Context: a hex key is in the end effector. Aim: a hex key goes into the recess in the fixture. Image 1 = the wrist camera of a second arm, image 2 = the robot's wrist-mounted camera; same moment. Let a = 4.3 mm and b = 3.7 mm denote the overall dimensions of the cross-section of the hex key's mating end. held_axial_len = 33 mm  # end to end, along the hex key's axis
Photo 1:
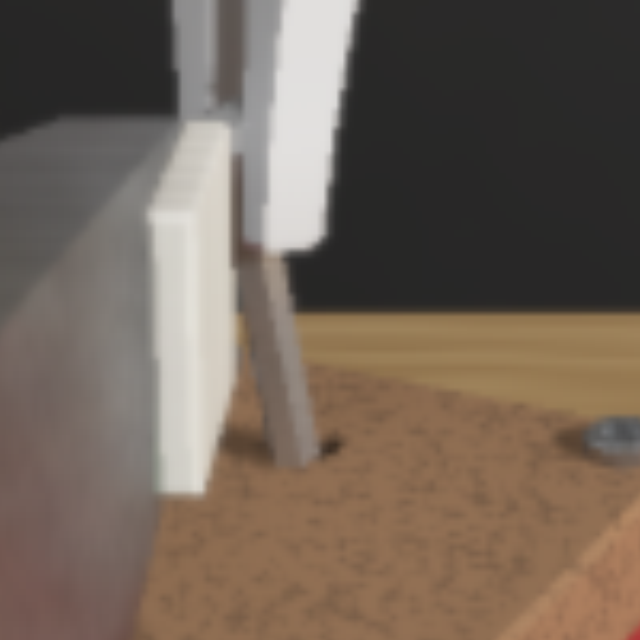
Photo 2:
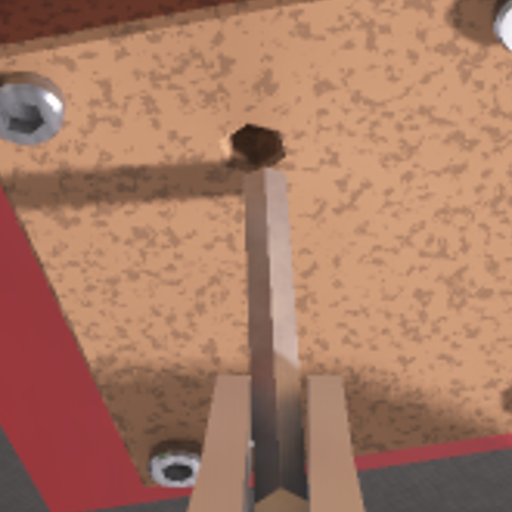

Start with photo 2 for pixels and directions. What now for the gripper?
Tilt the hex key's tail end 9° to the near side, pivoting on its tip. Roll it 11° counterclockwise, as seen from its tail end. Move the hex key 1 mm left and 3 mm to the near side. Then push it straight in.
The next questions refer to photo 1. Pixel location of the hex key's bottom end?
(294, 456)
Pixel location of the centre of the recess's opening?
(313, 443)
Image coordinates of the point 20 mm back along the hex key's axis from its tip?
(254, 248)
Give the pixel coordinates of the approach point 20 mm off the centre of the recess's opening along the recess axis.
(296, 223)
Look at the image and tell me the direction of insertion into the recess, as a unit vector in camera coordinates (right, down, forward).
[0.04, 0.93, 0.35]
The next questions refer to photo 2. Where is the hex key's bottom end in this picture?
(264, 180)
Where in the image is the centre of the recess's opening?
(252, 149)
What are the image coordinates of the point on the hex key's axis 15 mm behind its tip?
(272, 329)
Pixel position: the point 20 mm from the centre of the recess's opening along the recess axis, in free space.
(255, 331)
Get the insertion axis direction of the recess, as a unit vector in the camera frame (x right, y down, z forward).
[-0.04, -0.59, 0.81]
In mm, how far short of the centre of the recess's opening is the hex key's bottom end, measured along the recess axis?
0 mm
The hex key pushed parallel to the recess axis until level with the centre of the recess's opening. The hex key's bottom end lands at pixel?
(264, 176)
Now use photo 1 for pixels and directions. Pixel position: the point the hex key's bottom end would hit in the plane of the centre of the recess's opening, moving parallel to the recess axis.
(295, 460)
